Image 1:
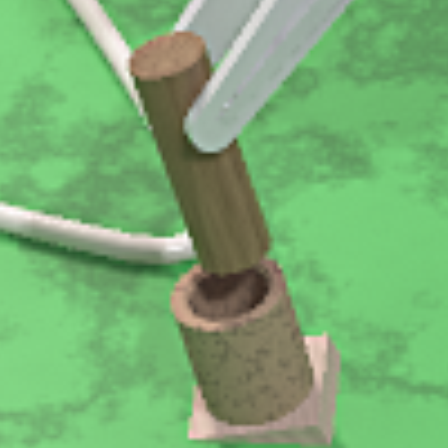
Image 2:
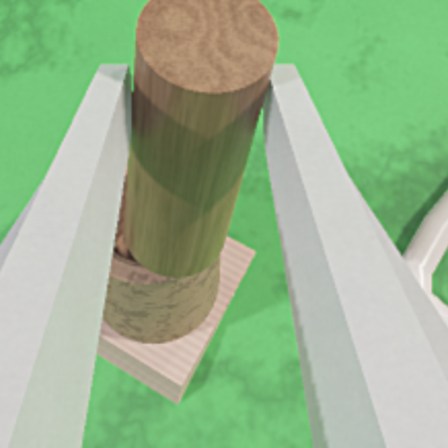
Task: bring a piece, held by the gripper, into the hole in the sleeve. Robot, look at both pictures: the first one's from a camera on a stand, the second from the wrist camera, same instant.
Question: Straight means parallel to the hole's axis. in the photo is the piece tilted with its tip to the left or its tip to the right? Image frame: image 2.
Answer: left

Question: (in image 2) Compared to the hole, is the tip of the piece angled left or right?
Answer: Left.

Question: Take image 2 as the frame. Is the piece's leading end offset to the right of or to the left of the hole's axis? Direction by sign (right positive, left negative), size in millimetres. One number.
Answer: 4.3

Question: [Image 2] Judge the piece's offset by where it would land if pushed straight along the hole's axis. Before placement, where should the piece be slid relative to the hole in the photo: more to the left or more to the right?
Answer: It should be slid more to the left.

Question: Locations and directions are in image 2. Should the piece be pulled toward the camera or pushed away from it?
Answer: pushed

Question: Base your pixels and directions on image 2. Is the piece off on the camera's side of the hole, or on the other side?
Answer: the camera's side

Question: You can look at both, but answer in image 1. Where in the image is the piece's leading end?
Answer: [235, 250]

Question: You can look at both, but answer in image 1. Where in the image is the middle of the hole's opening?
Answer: [227, 289]

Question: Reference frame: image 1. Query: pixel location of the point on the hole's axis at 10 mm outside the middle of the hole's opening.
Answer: [216, 256]

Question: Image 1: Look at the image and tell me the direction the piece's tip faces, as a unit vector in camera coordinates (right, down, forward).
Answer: [0.27, 0.74, 0.61]

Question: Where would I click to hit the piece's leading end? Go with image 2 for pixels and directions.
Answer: [175, 227]

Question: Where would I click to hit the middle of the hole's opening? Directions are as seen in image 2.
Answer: [149, 210]

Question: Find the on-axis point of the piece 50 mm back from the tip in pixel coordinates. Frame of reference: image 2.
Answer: [205, 47]

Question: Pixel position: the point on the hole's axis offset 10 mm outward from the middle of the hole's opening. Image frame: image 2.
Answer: [146, 183]

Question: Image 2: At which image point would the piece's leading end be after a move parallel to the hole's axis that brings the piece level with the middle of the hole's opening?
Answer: [176, 240]

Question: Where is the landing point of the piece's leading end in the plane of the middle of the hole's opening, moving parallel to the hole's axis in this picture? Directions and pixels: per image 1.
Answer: [240, 267]

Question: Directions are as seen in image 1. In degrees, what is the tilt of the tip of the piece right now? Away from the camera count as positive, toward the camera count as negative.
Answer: -5°

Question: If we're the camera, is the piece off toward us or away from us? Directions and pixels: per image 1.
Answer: away from us

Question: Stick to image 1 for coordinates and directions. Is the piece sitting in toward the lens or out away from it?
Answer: out
